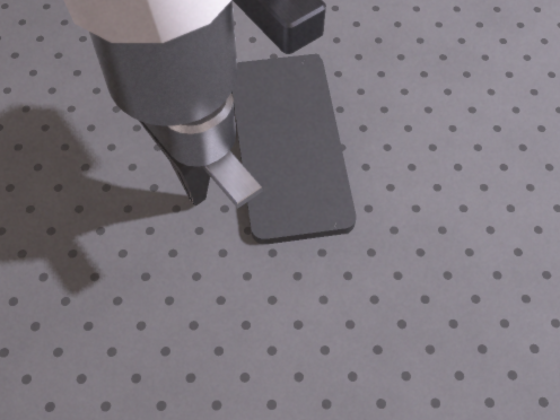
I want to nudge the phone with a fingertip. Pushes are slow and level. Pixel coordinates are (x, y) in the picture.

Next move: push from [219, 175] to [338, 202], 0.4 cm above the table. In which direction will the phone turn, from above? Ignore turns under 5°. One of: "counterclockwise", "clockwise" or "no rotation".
counterclockwise
